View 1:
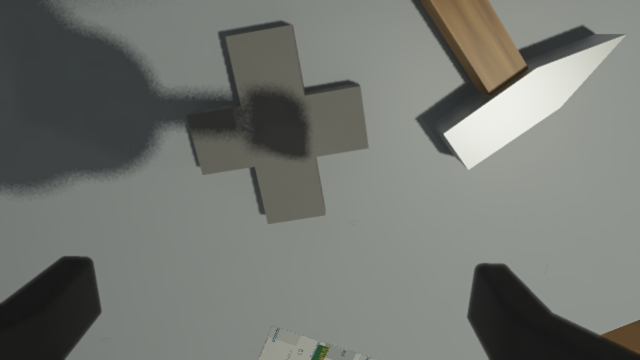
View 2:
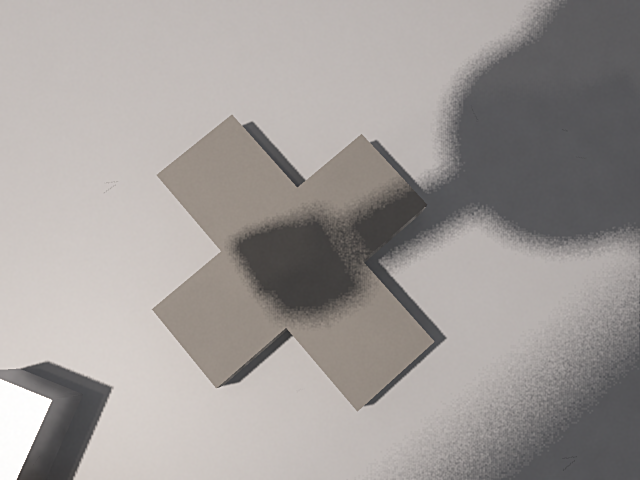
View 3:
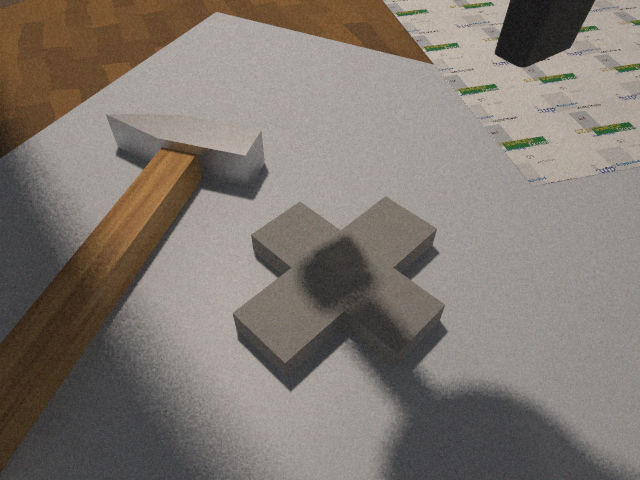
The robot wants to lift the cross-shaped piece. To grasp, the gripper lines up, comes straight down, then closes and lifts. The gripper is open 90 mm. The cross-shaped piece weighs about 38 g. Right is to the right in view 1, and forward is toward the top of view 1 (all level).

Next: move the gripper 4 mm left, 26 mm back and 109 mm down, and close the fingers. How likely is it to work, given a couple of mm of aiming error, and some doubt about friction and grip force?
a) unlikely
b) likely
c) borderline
b

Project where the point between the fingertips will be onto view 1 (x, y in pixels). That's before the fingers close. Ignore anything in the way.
(295, 210)

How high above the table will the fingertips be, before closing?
4 mm

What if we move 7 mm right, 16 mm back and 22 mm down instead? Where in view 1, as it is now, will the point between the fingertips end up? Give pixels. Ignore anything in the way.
(316, 294)

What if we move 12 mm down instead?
(288, 263)

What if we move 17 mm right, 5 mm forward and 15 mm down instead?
(350, 242)
